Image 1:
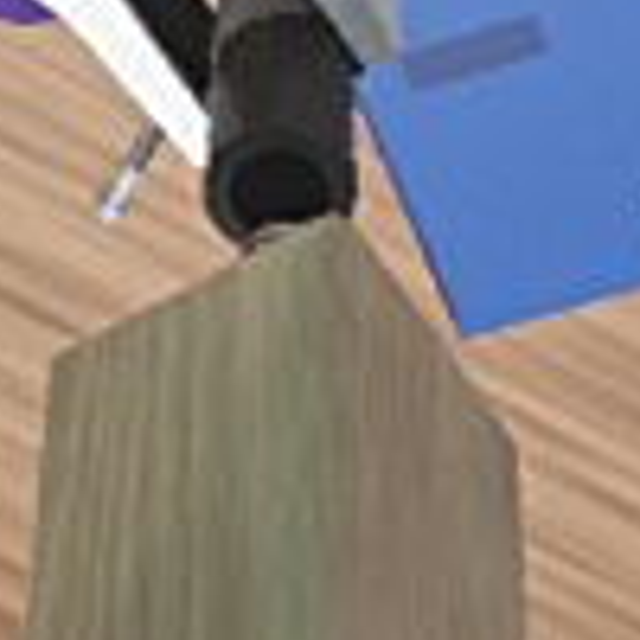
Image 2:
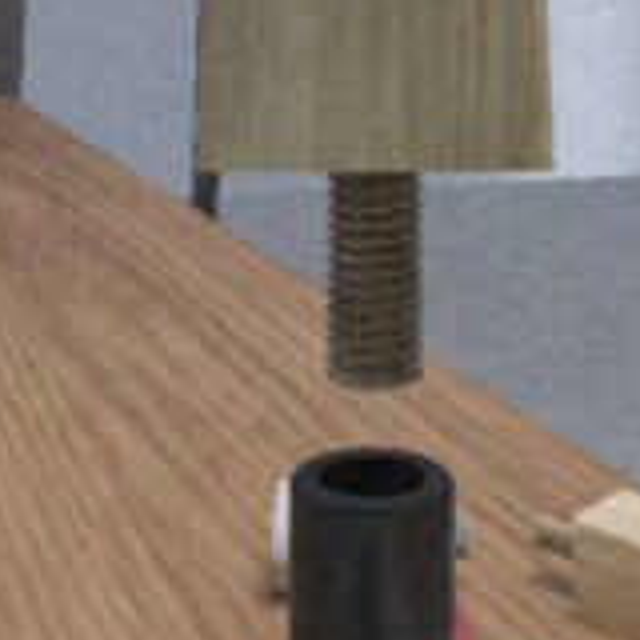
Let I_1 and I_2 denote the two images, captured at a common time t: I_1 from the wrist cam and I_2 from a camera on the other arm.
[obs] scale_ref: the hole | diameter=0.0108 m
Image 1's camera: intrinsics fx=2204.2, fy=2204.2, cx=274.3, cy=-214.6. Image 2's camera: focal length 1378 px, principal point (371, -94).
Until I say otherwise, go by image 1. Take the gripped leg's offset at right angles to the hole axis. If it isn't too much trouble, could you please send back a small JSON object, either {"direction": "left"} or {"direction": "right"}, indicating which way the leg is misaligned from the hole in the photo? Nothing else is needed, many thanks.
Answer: {"direction": "right"}

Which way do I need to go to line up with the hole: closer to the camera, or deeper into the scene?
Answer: Closer to the camera.
